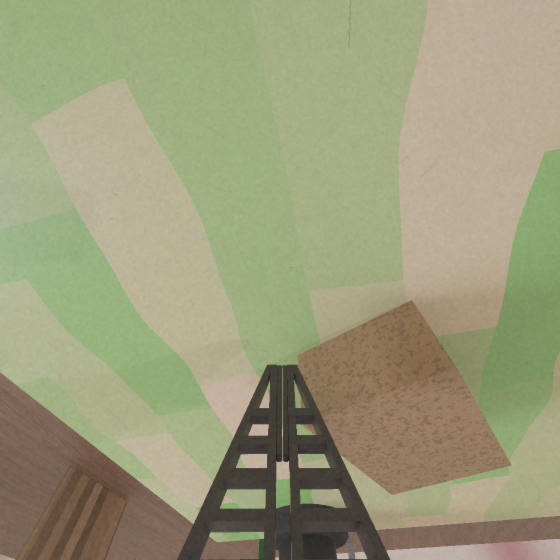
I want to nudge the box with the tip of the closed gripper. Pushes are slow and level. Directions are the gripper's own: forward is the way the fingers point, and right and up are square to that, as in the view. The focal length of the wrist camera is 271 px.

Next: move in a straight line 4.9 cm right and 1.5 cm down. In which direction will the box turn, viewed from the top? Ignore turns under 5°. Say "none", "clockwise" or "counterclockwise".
clockwise
